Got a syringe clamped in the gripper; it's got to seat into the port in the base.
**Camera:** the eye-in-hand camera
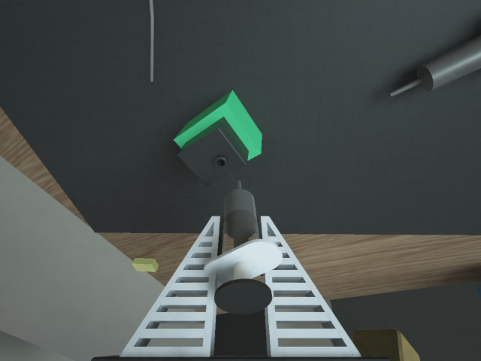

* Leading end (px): x=238, y=182
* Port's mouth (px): x=220, y=162
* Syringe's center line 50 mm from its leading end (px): x=240, y=233
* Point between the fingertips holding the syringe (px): x=240, y=219
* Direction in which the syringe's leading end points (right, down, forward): [-0.03, -0.53, 0.84]
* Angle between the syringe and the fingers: 20°
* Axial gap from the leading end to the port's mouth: 2 mm
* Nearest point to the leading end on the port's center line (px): x=220, y=164
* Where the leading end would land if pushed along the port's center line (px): x=239, y=180
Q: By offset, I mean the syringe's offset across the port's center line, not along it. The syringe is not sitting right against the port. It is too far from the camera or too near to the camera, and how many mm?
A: Too far from the camera, by 11 mm.
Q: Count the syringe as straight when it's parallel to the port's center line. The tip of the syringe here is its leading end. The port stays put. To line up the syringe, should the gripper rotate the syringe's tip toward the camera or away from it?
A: Rotate the tip 5° toward the camera.
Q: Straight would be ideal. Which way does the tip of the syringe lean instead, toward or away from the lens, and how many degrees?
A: Away from the lens, 5°
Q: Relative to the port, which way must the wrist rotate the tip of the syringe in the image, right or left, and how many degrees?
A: Right, 6 degrees
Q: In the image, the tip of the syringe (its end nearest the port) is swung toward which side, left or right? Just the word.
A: left
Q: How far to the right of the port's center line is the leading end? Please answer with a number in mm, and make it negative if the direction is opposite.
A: 16
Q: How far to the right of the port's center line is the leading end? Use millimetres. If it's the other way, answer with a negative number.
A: 16
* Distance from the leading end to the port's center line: 19 mm
